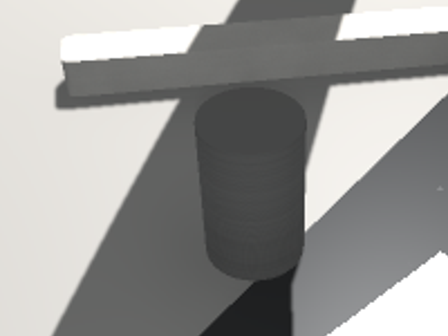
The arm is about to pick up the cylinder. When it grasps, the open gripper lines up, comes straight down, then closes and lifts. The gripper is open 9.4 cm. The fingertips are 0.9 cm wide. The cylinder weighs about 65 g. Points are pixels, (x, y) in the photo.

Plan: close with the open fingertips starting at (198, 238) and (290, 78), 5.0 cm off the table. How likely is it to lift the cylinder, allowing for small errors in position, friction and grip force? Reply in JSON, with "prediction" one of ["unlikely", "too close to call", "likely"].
{"prediction": "likely"}
